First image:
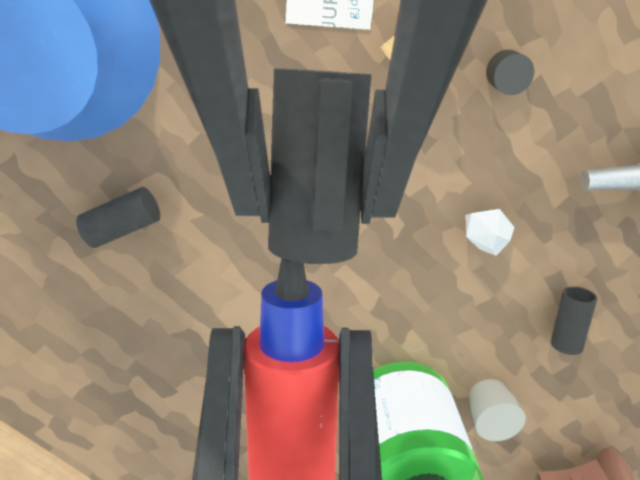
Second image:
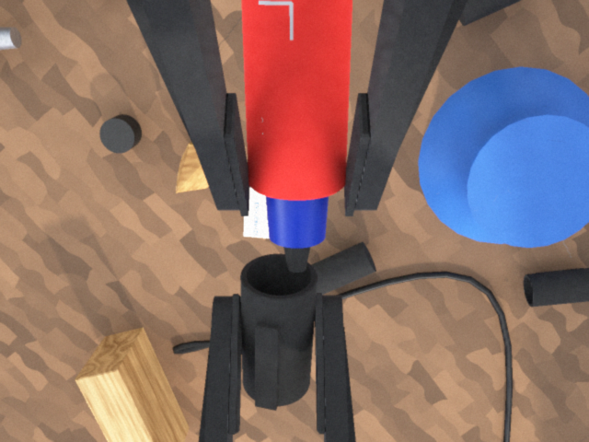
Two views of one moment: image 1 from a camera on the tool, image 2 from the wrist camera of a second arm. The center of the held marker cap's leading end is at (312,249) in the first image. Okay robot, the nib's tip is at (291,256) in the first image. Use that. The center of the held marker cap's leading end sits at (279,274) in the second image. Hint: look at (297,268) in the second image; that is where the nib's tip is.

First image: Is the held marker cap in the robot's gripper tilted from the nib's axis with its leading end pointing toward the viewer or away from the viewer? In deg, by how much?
toward, 8°
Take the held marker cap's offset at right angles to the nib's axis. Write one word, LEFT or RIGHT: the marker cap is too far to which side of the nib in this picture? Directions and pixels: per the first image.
RIGHT
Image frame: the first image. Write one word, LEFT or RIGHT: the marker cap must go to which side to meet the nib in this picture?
LEFT
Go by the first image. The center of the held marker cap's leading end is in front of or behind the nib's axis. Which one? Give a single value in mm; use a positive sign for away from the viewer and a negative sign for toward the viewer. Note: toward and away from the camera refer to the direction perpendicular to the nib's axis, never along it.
-0.2
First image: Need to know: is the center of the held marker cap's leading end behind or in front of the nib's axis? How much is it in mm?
in front, 0.2 mm
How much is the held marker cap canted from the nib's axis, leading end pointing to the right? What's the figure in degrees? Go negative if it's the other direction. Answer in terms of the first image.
-2
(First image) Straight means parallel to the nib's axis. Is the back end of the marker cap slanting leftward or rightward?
It slants rightward.
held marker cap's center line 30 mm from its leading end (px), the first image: (321,102)
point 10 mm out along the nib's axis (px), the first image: (291,212)
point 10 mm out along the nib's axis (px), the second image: (297,303)
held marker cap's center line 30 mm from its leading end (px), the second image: (276,364)
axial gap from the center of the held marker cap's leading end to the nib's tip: 1.8 mm
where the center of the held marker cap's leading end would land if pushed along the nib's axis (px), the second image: (279,268)
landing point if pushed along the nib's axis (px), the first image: (312,257)
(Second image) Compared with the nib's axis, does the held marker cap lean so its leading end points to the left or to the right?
right
